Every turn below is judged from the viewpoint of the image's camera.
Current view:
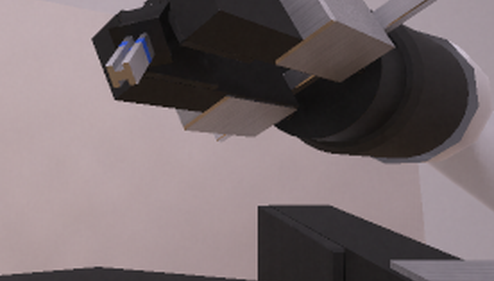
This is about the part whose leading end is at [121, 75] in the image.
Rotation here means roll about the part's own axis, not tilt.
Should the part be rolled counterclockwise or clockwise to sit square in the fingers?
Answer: Counterclockwise
